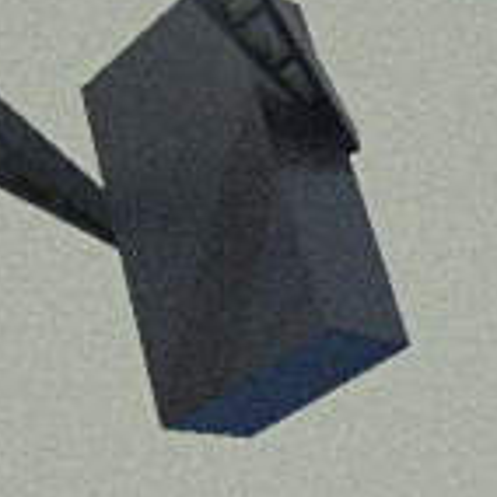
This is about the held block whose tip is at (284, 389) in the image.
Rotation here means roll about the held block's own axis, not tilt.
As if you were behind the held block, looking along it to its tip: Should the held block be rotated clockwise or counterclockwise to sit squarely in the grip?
Counterclockwise
